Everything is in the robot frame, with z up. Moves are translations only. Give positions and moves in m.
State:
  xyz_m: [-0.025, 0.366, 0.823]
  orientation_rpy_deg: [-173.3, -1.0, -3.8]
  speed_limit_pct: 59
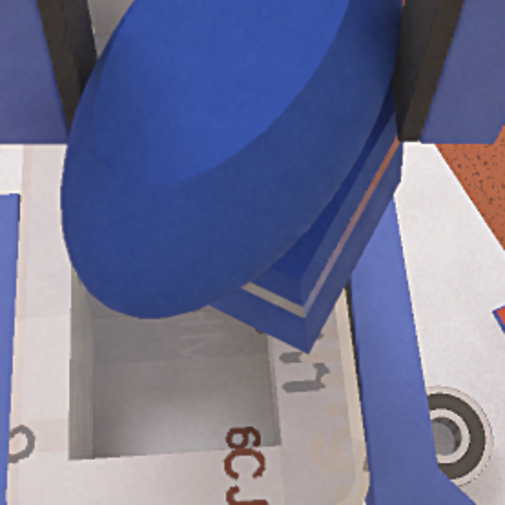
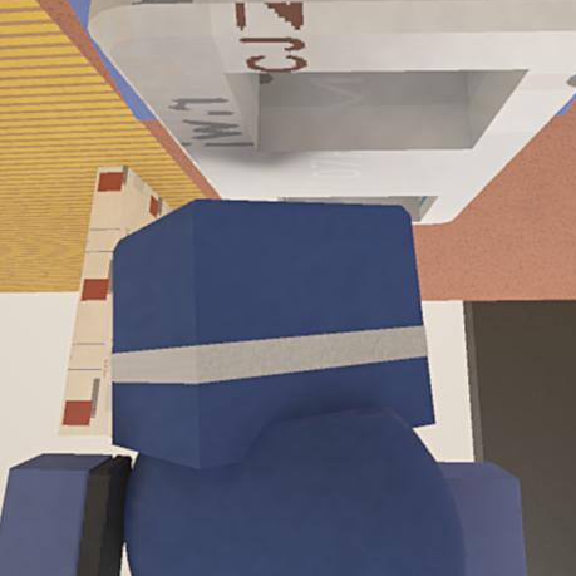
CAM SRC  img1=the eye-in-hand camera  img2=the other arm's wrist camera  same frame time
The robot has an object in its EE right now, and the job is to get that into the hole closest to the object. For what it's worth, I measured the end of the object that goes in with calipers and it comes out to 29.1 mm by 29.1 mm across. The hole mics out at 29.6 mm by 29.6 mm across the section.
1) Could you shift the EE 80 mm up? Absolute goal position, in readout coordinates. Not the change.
[-0.025, 0.366, 0.903]
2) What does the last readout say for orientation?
[-173.3, -1.0, -3.8]
